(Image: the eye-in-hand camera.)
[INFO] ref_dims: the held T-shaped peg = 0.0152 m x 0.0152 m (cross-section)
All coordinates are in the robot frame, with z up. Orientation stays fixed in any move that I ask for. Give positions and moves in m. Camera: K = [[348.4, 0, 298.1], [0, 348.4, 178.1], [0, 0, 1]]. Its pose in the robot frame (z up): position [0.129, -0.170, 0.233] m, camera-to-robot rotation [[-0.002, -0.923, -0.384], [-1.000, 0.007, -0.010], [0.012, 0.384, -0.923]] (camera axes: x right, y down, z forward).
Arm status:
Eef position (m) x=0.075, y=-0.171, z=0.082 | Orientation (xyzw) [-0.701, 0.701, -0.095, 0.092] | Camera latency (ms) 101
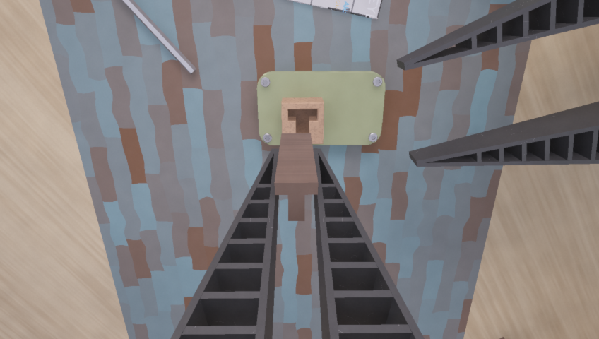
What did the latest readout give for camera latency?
101 ms
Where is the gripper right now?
x=0.075, y=-0.171, z=0.082
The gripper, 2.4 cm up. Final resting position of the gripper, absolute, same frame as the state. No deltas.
x=0.075, y=-0.171, z=0.106
